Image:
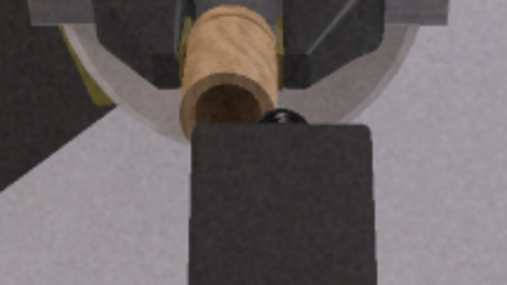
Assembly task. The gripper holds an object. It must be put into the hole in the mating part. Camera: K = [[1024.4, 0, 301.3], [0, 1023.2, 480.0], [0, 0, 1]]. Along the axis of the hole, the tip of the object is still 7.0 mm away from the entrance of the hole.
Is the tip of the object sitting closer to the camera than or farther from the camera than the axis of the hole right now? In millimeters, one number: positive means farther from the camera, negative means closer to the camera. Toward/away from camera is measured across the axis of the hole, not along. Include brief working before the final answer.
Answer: Tip at x=281, y=135, hole at x=228, y=118
Gap along the axis ≈ 7.0 mm
Pushed straight in, it lands at x=281, y=112
Its miss has a component of 9.1 px closer to the camera
Scale that way ≈ 5.62 px/mm
Offset = 9.1 / 5.62 = 1.6 mm
So: -1.6
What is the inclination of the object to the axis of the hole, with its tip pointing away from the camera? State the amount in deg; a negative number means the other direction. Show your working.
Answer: If it were straight, the object would be seen about 31° from end-on
It's seen about 31° from end-on
Its tail end leans 31 - 31 = 0°
So: 0
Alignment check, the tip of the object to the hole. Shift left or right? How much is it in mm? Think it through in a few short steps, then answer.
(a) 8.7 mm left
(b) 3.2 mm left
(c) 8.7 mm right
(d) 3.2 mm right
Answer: Tip at x=281, y=135, hole at x=228, y=118
Gap along the axis ≈ 7.0 mm
Pushed straight in, it lands at x=281, y=112
Its miss has a component of 53.5 px right
Scale that way ≈ 6.14 px/mm
Offset = 53.5 / 6.14 = 8.7 mm
So: a
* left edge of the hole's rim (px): x=193, y=116
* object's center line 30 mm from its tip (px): x=282, y=251
